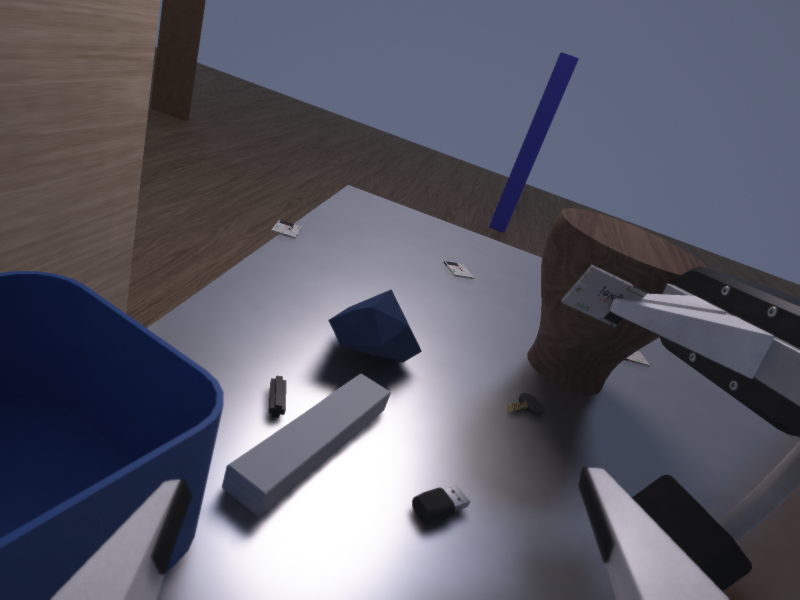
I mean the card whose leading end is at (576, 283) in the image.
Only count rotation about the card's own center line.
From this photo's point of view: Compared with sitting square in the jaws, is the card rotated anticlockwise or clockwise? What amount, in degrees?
Clockwise, 22°

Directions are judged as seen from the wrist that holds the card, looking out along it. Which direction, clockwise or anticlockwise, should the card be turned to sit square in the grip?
Clockwise
